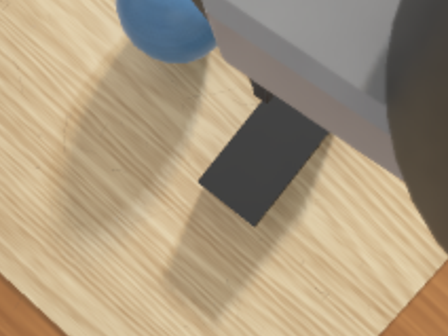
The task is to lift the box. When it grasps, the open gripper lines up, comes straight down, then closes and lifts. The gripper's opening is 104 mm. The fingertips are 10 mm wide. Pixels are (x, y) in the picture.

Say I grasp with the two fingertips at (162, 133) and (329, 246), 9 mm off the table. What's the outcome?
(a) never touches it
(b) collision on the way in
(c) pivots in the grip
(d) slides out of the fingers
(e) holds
e
